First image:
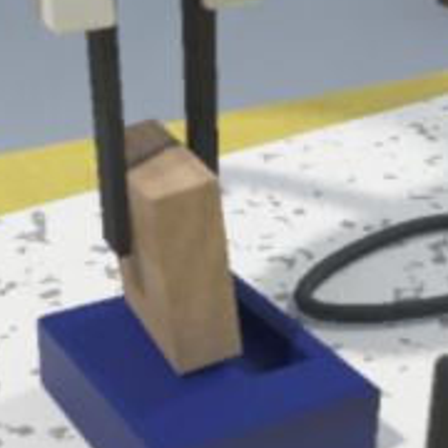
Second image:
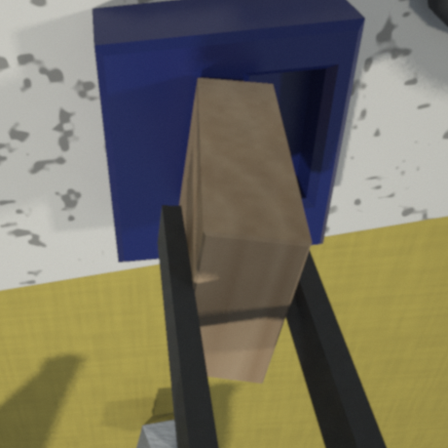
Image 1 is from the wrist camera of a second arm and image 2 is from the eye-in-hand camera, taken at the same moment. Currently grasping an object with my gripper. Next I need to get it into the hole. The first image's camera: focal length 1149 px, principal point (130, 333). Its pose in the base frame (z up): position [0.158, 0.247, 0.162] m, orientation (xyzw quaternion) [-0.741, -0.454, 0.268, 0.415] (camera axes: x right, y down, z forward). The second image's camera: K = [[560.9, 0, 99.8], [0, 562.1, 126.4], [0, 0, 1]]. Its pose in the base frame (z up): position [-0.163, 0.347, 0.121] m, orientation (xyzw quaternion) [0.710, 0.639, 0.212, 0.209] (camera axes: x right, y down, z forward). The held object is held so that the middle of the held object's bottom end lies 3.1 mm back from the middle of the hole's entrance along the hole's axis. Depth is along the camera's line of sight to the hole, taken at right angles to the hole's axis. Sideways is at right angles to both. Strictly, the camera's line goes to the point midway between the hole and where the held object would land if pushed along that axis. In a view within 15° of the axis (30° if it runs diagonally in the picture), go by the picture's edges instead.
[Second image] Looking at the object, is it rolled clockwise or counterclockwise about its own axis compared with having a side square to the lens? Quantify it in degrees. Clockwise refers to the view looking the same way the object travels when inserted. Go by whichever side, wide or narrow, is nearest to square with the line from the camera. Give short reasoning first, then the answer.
Across its leading end, its midline runs from (189, 146) to (254, 152)
Square to the camera, that would run from (189, 151) to (254, 146)
So it's rolled about 12° clockwise
Final answer: Clockwise, 12 degrees
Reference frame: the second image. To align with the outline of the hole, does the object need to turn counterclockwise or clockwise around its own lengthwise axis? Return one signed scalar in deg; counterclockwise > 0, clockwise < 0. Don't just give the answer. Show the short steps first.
Across its leading end, its midline runs from (189, 146) to (254, 152)
Matched to the hole, that would run from (189, 149) to (254, 149)
So it's rolled about 7° clockwise
Final answer: +7
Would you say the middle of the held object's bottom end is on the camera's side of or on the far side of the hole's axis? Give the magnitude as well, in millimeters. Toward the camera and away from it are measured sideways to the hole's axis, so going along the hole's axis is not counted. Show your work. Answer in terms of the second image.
The second image: leading end at (221, 149), hole at (282, 146)
The first image: leading end at (180, 325), hole at (240, 326)
Let g be the gap along the axis, d the offset away from the second image's camera, and s the offset to the right in the second image
s ≈ -14.3 mm
In the second image it looks -5.6 mm out along the axis: 0.66 g + 0.75 d + 0.05 s = -5.6
In the first image it looks -0.3 mm out along the axis: 0.86 g - 0.3 d + 0.4 s = -0.3
Solving: g = 3.1 mm, d = -9.2 mm
Final answer: Camera's side, 9.2 mm
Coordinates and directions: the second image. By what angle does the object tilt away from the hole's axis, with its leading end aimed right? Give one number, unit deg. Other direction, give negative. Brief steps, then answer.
Leading end at (221, 149)
50 mm back along its center line: (236, 315)
If it were straight, that would be at (279, 314)
The difference has a component of 40.0 px left
At about 5.51 px/mm, that's 40.0 / 5.51 = 7.3 mm
Its back end leans asin(7.3 / 50) = 8° that way, so its leading end points right
Final answer: +8
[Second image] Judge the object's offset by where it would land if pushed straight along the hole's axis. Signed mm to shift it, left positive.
-14.3 mm
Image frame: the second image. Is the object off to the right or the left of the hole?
It's off to the left.
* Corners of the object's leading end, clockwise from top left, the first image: (127, 300), (181, 282), (239, 353), (180, 374)
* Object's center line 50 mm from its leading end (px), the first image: (152, 157)
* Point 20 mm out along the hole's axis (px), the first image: (243, 260)
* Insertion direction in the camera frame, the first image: [0.02, 0.86, 0.51]
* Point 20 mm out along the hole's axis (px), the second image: (308, 197)
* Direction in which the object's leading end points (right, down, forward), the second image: [0.12, -0.57, 0.81]
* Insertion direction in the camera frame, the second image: [-0.03, -0.57, 0.82]
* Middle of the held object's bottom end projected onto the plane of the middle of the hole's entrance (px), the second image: (219, 142)
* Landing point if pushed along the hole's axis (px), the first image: (180, 335)
